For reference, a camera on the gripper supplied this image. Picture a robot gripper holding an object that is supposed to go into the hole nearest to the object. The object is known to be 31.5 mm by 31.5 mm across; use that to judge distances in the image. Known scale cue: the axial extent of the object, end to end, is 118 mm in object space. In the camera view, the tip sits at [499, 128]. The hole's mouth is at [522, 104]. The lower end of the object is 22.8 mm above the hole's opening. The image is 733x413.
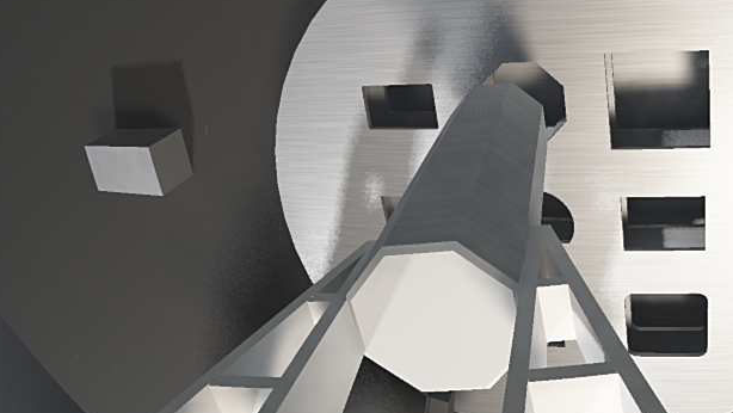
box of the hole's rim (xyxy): [479, 62, 566, 145]
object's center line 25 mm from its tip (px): [491, 152]
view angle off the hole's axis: 24°
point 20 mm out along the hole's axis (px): [508, 124]
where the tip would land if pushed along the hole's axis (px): [515, 105]
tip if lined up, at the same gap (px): [506, 127]
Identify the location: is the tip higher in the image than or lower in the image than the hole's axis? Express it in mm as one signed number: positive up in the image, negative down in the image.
-0.4
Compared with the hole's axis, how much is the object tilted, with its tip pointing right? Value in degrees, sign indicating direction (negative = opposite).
-10
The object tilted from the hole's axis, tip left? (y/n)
yes
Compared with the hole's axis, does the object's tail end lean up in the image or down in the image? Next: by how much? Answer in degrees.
up, 4°
